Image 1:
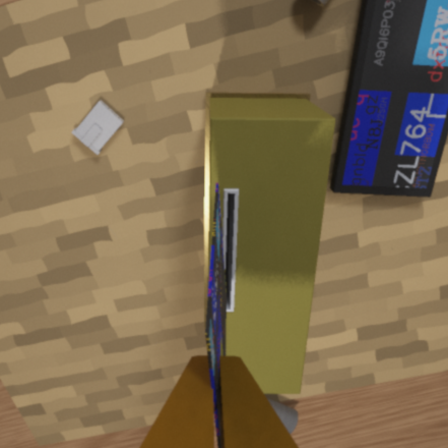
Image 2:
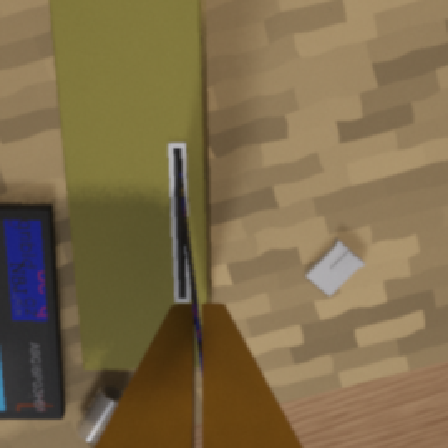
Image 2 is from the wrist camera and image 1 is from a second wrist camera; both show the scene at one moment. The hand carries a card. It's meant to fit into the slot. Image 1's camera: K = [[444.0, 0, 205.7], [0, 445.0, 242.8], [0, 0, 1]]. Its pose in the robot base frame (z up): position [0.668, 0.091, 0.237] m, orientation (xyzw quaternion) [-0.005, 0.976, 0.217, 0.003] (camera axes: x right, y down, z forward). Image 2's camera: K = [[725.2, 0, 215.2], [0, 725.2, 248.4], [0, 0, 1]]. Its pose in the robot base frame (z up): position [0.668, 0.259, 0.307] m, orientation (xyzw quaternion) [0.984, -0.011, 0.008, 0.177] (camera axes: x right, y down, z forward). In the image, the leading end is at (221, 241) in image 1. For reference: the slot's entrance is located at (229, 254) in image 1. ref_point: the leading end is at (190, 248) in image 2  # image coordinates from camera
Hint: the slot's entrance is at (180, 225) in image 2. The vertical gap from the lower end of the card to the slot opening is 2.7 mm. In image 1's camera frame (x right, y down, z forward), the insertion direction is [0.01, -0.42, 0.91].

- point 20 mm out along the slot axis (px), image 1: (231, 277)
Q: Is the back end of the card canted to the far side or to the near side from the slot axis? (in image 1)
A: far side
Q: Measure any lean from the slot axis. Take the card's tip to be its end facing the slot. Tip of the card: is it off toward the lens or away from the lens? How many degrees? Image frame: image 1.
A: Toward the lens, 6°
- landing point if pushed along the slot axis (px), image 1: (221, 239)
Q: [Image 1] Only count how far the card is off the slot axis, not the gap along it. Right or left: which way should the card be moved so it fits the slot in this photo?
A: right
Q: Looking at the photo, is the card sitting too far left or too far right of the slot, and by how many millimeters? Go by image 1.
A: Too far left, 2.8 mm
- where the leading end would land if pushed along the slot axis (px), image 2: (190, 245)
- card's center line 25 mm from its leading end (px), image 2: (192, 267)
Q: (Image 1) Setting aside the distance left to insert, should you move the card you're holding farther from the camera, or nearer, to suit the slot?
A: Farther
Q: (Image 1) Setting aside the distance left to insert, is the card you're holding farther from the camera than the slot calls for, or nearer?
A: Nearer
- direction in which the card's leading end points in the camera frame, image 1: [0.05, -0.51, 0.86]
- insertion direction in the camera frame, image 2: [-0.02, -0.35, 0.94]
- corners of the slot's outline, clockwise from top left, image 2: (172, 147), (181, 147), (187, 298), (178, 298)
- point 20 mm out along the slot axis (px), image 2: (178, 245)
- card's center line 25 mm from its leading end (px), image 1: (220, 276)
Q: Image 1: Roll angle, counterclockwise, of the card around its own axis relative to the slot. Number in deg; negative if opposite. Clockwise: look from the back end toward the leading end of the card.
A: 5
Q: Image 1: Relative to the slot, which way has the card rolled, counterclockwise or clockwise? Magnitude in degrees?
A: 5 deg counterclockwise
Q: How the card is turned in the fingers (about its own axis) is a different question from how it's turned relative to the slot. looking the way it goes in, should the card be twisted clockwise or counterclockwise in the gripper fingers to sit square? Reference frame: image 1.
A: clockwise
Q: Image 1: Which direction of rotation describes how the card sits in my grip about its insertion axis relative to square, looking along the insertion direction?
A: Counterclockwise
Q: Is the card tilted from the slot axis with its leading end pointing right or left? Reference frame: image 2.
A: left
